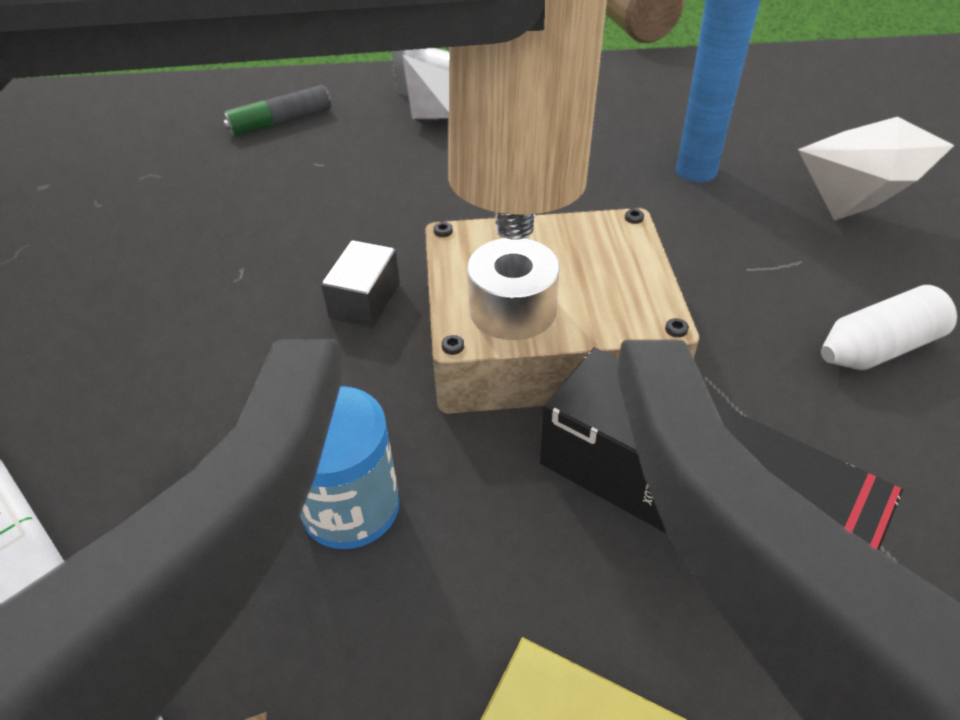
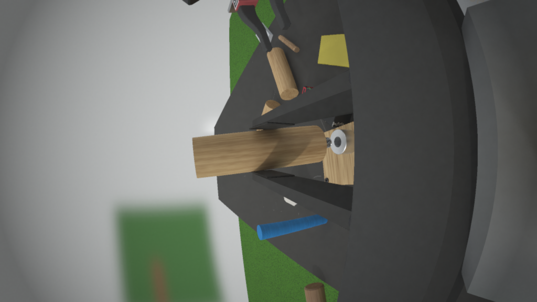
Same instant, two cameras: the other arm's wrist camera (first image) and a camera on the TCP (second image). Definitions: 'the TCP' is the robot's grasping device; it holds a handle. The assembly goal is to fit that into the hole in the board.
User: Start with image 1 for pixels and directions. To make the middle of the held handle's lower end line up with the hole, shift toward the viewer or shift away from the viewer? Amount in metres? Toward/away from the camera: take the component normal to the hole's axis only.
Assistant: 0.000 m
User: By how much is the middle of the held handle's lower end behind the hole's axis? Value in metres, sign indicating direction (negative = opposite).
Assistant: 0.000
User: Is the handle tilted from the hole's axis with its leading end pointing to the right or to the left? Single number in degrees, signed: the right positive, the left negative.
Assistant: -2
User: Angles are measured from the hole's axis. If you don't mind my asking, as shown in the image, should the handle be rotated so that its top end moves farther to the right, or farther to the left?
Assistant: Its top end should move 2° farther to the left.
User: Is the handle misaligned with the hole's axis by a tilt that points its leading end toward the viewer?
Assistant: Yes
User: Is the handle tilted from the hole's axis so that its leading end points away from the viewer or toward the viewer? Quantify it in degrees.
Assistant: 4° toward
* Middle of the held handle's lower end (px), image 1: [514, 230]
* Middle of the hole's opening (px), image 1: [513, 265]
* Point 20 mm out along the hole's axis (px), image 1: [514, 201]
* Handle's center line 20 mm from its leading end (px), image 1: [518, 157]
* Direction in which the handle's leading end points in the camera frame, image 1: [-0.02, 0.74, 0.67]
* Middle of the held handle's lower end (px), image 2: [328, 142]
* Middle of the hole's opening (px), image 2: [337, 141]
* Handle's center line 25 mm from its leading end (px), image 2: [306, 144]
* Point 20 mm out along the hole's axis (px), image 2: [321, 142]
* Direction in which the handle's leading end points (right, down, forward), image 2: [0.94, -0.11, 0.32]
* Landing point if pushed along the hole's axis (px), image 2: [337, 142]
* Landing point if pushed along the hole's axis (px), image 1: [513, 264]
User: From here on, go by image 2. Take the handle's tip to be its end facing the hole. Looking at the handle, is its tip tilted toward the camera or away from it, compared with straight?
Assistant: toward
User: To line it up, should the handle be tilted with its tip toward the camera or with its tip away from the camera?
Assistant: Tilt it 2° with its tip away from the camera.
